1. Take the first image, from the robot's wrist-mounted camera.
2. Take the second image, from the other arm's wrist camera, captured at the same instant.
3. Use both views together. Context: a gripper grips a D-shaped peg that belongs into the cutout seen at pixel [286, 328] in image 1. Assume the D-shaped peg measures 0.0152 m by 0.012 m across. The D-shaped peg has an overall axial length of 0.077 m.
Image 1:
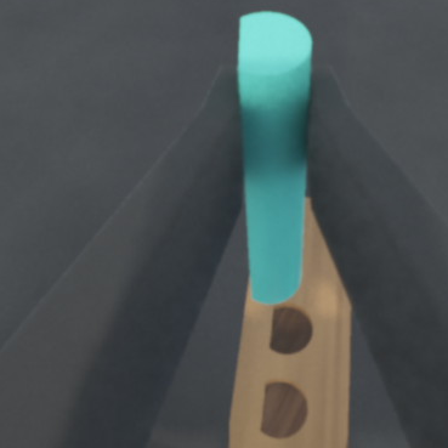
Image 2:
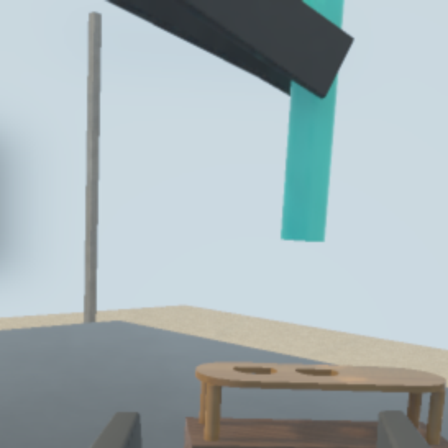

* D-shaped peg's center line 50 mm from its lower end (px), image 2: (314, 86)
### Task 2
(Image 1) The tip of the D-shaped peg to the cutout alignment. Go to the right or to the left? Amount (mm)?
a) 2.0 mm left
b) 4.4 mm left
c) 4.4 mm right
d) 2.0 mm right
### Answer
c
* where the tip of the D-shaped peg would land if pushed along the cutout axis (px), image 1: (271, 354)
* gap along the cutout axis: 44.8 mm
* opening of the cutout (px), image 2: (317, 371)
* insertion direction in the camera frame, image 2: [-0.06, 0.97, 0.21]
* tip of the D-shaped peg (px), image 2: (302, 240)
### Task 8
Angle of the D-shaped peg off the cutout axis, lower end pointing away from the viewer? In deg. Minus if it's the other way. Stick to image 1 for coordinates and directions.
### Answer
0
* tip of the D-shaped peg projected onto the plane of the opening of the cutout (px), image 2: (292, 368)
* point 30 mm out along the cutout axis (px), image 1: (287, 276)
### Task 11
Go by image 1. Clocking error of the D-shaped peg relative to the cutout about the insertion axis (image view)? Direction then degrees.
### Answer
CCW 6 deg
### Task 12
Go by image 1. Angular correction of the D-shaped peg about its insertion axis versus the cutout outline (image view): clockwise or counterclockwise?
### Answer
clockwise
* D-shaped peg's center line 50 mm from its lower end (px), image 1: (267, 143)
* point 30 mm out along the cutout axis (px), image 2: (324, 286)
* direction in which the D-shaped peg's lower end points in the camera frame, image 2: [-0.06, 0.97, 0.21]
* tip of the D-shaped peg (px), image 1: (269, 274)
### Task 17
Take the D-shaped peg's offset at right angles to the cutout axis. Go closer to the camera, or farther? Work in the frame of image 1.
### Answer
Farther.
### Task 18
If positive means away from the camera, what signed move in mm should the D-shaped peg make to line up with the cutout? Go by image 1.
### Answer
+7.5 mm
